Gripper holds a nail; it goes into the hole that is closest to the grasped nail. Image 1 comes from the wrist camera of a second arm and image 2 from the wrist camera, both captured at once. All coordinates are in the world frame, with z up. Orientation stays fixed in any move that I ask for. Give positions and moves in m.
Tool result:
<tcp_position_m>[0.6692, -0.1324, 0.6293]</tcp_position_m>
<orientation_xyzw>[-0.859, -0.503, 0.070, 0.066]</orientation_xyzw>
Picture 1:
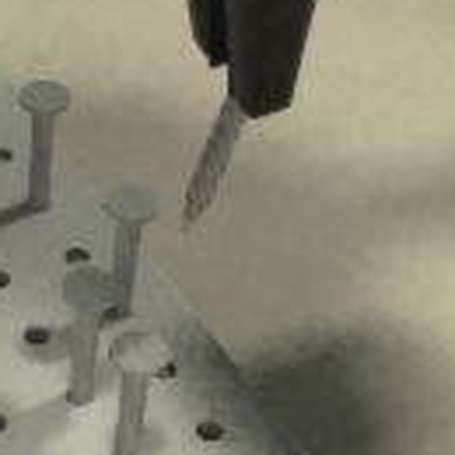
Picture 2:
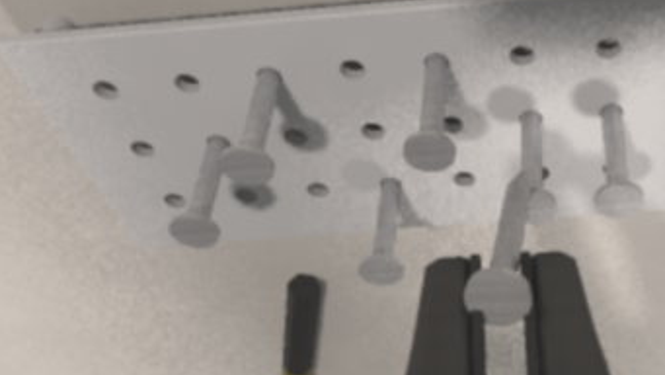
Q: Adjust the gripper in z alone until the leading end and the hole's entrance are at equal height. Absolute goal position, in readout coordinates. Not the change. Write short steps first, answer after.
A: Now at [0.6692, -0.1324, 0.6293]
Move by [0.0000, 0.0000, -0.0268]
x: 0.6692 + 0.0000 = 0.6692
y: -0.1324 + 0.0000 = -0.1324
z: 0.6293 - 0.0268 = 0.6025
So: [0.6692, -0.1324, 0.6025]
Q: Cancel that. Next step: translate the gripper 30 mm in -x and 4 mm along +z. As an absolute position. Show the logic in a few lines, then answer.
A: Now at [0.6692, -0.1324, 0.6293]
Move by [-0.0300, 0.0000, 0.0040]
x: 0.6692 - 0.0300 = 0.6392
y: -0.1324 + 0.0000 = -0.1324
z: 0.6293 + 0.0040 = 0.6333
So: [0.6392, -0.1324, 0.6333]
